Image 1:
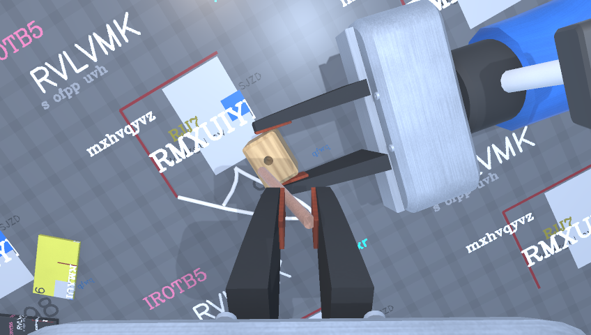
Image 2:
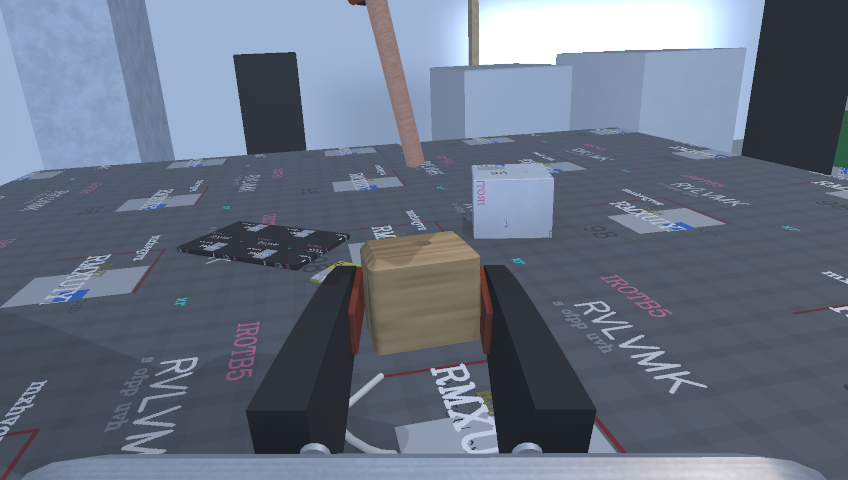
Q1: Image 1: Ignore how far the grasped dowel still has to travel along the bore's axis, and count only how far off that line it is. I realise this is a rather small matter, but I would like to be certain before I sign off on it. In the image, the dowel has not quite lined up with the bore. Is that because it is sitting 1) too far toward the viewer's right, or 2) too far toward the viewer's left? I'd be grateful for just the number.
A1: 2

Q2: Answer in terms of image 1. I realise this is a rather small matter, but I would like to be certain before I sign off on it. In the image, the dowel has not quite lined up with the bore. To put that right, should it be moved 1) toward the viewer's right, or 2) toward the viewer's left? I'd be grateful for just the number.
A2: 1

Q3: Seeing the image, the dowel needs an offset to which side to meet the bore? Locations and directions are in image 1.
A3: The right

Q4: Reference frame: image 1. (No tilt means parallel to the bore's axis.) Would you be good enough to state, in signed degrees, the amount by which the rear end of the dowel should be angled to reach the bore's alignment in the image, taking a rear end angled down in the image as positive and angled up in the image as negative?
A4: -3°

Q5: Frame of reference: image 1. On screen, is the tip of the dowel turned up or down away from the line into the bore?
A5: up

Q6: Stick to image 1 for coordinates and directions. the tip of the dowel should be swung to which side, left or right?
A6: right

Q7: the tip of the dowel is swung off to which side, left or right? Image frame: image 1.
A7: left

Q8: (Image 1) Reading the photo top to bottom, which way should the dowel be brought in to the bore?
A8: Toward the top
